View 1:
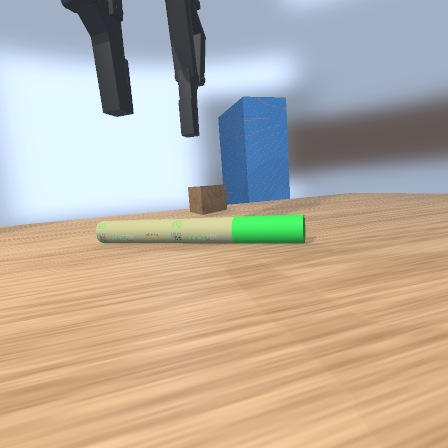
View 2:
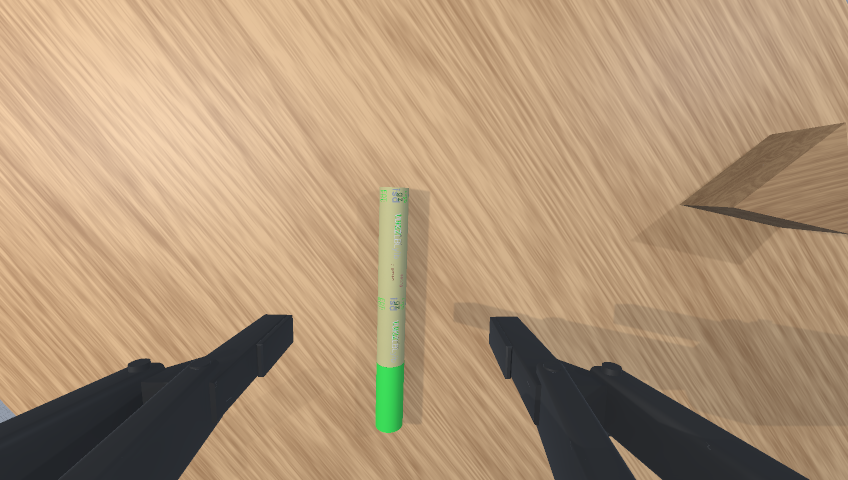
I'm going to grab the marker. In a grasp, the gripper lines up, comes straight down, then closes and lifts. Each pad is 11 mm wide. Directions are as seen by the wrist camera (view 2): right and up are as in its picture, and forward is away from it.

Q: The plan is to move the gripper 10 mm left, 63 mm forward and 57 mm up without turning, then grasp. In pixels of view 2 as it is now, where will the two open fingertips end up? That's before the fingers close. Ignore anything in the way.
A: (317, 196) and (450, 198)

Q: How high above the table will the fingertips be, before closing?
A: 4 mm

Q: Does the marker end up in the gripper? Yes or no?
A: Yes

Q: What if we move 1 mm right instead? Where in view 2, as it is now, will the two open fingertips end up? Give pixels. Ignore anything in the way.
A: (297, 328) and (492, 329)

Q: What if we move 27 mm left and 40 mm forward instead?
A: (268, 307) and (419, 309)

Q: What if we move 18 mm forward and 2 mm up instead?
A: (308, 313) and (481, 314)

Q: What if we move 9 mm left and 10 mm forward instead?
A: (278, 322) and (461, 323)
